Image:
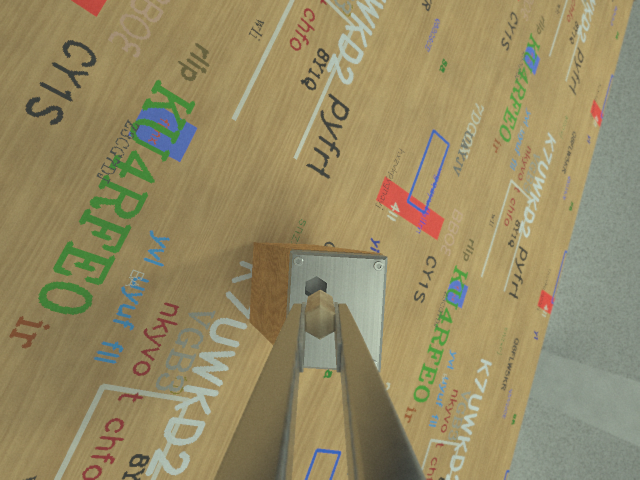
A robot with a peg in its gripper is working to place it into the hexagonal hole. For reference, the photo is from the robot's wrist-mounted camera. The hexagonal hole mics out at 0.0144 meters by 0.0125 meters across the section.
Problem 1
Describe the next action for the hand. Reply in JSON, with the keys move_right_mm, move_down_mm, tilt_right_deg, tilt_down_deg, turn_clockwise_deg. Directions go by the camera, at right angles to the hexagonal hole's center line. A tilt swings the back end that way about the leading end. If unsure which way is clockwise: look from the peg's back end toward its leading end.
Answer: {"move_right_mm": -2.5, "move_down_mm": -0.1, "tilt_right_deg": 0, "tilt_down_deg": -1, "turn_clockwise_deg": 3}
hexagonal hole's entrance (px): [315, 288]
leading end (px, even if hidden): [320, 303]
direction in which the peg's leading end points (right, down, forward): [0.01, -0.03, 1.00]
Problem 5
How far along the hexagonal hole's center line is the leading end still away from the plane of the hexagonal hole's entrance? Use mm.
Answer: Unclear from nearly end-on: probably 23 to 42 mm. A side view would help.
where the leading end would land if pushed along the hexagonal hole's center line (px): [320, 288]
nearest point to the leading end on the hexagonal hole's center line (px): [314, 303]
